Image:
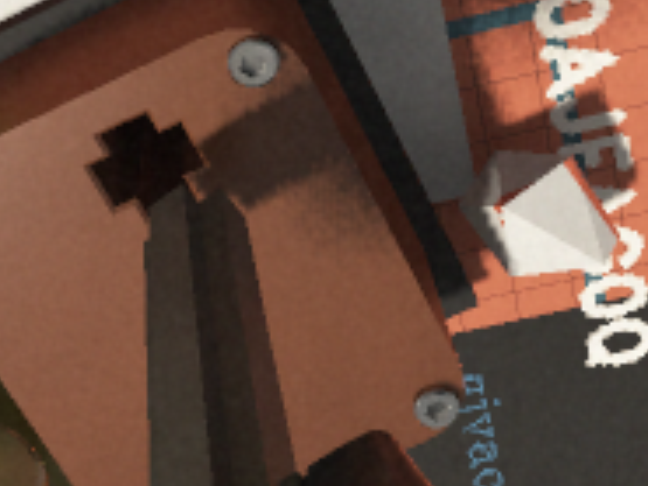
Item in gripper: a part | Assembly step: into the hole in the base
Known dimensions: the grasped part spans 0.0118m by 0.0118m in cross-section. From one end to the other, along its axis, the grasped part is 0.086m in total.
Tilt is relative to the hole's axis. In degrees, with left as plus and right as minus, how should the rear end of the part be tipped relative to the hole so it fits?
+3°

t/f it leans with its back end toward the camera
true

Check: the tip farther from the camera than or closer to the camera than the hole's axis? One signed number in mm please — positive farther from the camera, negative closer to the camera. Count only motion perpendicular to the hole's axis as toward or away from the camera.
3

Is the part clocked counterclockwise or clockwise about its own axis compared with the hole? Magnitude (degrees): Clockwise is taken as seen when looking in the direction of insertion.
Counterclockwise, 10 degrees

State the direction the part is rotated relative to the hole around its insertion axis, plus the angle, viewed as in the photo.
counterclockwise, 10°
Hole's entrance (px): (147, 167)
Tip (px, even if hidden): (194, 227)
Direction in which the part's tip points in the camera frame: [-0.05, -0.35, 0.93]
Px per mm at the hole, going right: 7.7
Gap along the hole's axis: 11 mm
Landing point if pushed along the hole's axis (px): (195, 189)
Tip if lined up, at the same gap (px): (143, 204)
